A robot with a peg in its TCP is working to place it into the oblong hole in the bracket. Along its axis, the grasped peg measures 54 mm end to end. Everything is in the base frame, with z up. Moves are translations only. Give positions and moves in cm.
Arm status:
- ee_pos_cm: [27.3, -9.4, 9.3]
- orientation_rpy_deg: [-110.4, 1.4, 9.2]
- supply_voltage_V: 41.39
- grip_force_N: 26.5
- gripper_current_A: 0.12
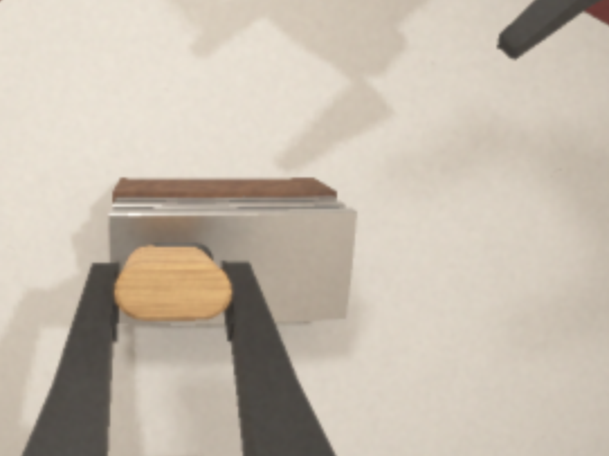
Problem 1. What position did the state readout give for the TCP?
[27.3, -9.4, 9.3]
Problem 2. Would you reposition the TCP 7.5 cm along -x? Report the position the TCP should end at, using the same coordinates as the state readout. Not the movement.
[19.8, -9.4, 9.3]
